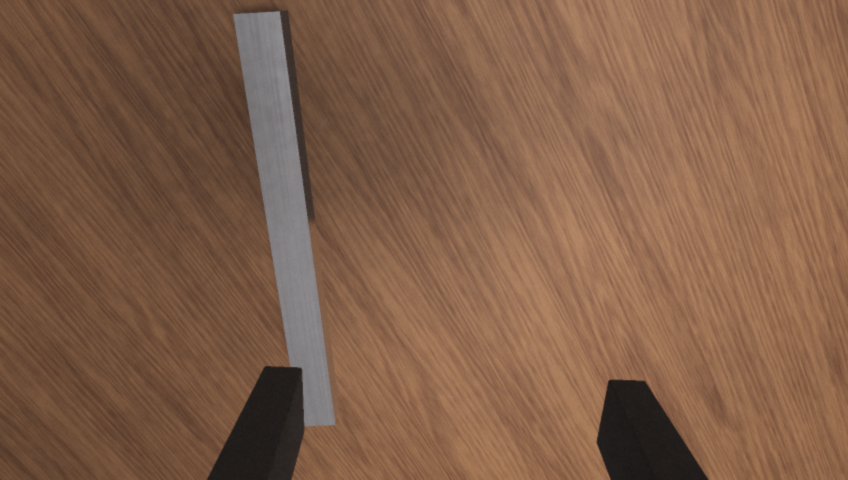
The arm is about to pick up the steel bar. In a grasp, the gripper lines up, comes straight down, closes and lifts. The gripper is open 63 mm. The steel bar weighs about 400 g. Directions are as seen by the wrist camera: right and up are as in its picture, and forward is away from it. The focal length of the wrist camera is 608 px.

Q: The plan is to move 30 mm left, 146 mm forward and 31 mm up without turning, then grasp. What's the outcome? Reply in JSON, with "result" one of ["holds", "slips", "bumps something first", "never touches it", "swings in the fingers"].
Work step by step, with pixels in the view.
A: Open fingertips: [300, 246] and [440, 252]
Their height above the table: 8 mm
Way in: a finger hits the steel bar at [297, 269].
Answer: {"result": "bumps something first"}
